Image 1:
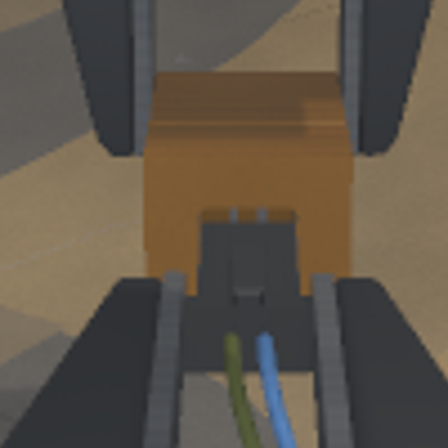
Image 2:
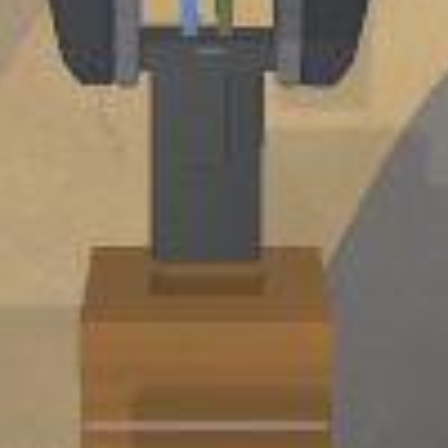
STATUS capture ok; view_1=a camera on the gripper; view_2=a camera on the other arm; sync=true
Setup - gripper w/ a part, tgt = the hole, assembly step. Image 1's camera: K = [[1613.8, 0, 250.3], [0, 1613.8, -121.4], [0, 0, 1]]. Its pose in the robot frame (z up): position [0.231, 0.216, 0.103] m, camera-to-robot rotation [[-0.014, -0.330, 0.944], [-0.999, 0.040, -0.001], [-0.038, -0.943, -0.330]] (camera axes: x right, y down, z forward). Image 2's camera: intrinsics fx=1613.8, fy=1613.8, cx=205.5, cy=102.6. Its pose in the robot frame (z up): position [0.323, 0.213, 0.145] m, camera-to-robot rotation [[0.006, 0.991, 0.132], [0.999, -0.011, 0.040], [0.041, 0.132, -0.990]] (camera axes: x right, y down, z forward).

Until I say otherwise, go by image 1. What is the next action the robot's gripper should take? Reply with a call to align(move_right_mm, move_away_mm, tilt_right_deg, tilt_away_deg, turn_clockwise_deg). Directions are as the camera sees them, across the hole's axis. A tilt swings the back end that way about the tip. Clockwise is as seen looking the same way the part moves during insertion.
align(0.0, 0.1, 0, 0, 0)
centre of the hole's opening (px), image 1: (248, 237)
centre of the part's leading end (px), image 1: (248, 248)
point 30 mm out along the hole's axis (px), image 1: (251, 419)
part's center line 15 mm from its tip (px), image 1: (248, 332)
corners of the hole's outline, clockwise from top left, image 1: (199, 208), (296, 208), (296, 266), (199, 266)
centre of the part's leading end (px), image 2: (205, 251)
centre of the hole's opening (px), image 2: (206, 282)
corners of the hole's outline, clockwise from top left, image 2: (151, 268), (260, 268), (263, 296), (148, 296)
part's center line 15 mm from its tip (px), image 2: (207, 53)
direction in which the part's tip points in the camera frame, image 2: [-0.01, 0.96, 0.27]
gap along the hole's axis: 3 mm
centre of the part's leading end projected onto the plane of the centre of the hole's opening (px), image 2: (205, 282)
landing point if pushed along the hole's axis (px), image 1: (248, 236)
